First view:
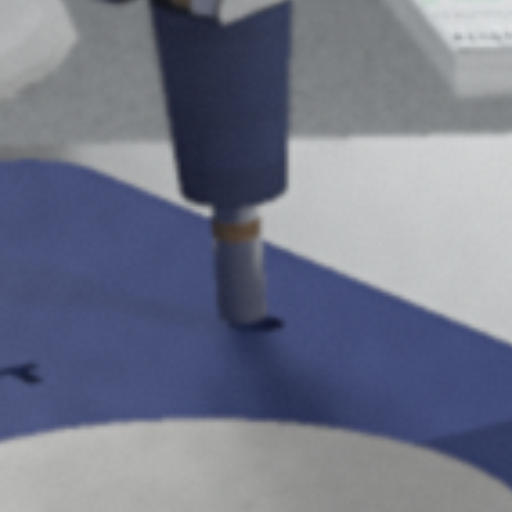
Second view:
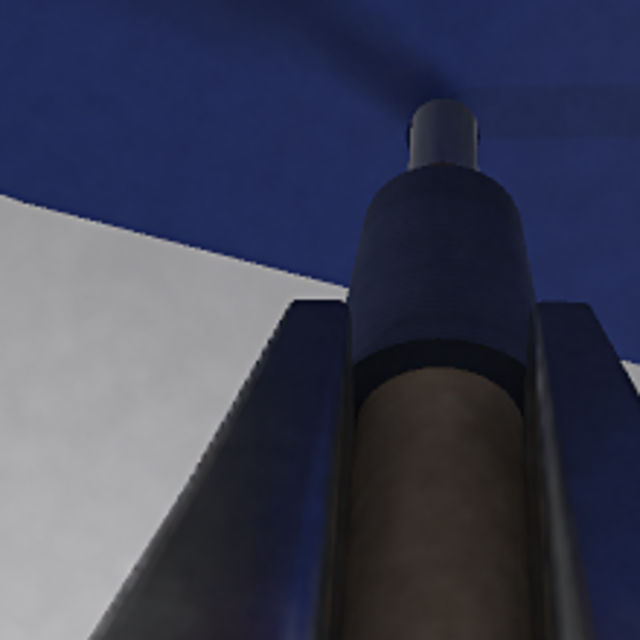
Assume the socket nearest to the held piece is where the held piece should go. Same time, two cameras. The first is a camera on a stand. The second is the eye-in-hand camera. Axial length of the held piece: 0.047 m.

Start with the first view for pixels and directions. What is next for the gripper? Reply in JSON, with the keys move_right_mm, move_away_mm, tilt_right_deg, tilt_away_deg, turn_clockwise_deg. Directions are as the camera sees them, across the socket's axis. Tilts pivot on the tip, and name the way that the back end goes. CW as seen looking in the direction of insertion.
{"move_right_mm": 1.1, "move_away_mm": 1.4, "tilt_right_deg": 3, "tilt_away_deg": 4, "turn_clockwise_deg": 0}
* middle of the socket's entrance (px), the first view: (256, 323)
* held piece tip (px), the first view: (242, 314)
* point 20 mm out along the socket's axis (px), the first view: (254, 68)
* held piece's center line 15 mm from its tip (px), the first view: (229, 128)
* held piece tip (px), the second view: (444, 125)
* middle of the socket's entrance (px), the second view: (442, 137)
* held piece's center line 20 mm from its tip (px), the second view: (440, 353)
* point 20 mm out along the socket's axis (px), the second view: (440, 390)
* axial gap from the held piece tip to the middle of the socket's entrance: 1.2 mm
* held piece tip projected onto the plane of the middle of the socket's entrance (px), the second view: (444, 112)
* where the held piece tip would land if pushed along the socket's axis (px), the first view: (242, 329)
